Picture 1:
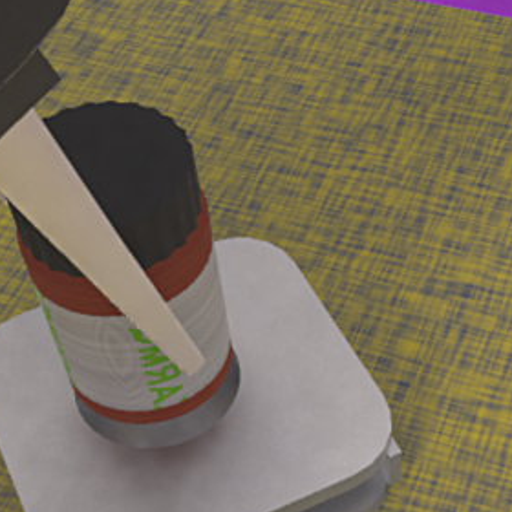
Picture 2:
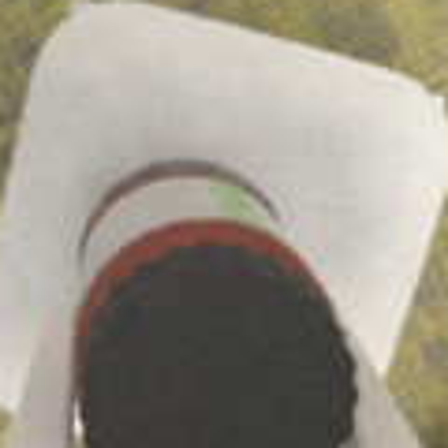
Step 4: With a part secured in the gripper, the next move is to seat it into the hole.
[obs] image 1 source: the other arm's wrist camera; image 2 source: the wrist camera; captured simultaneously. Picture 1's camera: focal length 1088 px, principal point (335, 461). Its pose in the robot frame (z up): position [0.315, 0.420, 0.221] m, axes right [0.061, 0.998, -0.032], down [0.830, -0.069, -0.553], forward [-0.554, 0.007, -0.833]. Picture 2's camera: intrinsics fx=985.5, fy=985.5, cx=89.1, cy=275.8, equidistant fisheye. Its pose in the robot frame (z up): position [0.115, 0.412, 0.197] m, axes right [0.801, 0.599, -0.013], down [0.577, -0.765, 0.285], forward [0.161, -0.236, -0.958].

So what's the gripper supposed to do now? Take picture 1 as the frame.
It's lined up and straight, so guide it straight in.

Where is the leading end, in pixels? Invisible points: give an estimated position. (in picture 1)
(152, 362)

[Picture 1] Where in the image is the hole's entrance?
(157, 379)

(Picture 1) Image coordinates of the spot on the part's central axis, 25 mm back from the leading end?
(131, 287)

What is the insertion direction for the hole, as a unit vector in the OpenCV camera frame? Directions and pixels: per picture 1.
[0.03, 0.55, 0.83]

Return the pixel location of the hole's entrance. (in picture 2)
(183, 262)

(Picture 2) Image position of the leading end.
(183, 271)

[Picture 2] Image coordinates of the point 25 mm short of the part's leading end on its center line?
(196, 317)

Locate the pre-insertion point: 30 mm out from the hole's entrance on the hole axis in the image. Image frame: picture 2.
(198, 315)

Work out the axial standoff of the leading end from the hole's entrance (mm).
6

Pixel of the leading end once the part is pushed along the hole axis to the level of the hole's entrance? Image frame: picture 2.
(181, 263)

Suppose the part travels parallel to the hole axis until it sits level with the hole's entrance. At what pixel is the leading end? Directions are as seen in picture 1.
(156, 378)
